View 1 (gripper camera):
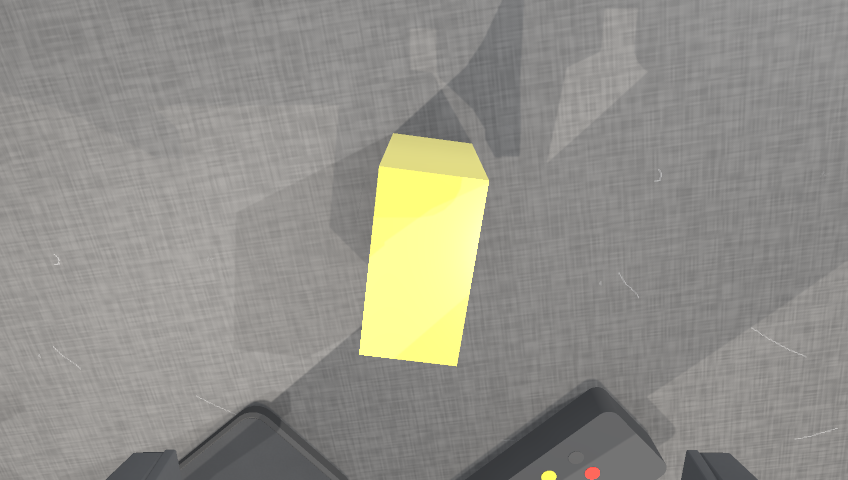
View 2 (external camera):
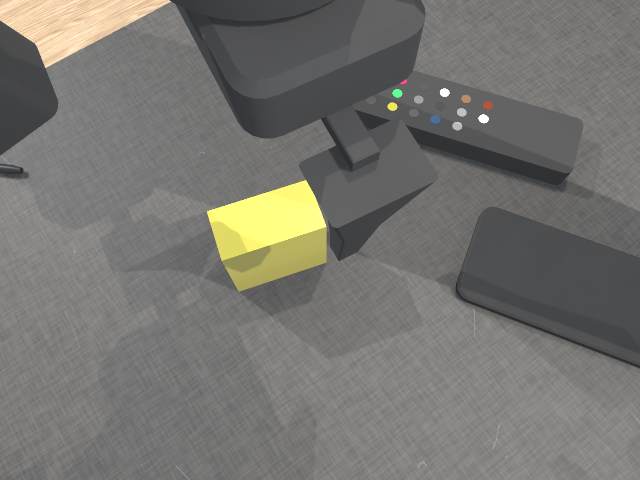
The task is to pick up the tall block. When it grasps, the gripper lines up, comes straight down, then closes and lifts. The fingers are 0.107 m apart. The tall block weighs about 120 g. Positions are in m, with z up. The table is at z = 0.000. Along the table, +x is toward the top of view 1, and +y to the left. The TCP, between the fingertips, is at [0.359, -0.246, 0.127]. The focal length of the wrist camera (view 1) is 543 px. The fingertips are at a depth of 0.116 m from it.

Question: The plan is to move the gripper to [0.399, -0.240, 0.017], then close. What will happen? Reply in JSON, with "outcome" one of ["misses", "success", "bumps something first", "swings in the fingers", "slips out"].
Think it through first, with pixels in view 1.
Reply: Open fingertips: [275, 174] and [557, 173]
Their height above the table: 0.017 m
Way in: clear.
The fingers overlap it by 0.049 m from their tips.
Width at the pads: 0.032 m
Once gripped, the pads press on it head-on.
Weight: about 120 g
Center of mass: [421, 237], 0.020 m horizontally from the middle of where it's gripped
The pads can hold that.
Answer: {"outcome": "success"}
